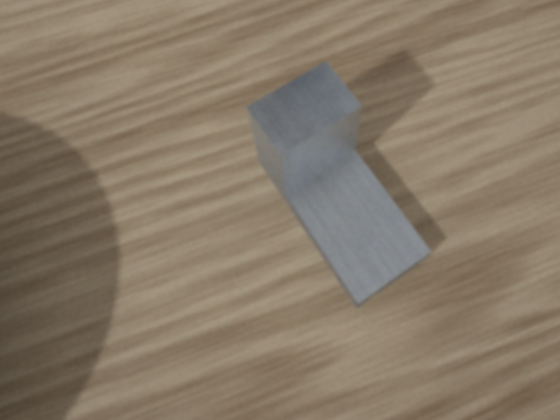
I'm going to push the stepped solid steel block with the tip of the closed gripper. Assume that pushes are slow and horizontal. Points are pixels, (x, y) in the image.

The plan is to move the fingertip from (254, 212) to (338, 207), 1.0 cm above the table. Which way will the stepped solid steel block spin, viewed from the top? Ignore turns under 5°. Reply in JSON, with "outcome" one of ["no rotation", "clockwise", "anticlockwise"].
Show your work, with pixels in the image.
In the image, it goes mostly right.
The center of mass is at (322, 168). Projected to the push's height, it's at (322, 176).
The push's line passes below the center of mass.
Pushing right, below the center of mass, turns it counterclockwise.
Answer: {"outcome": "anticlockwise"}
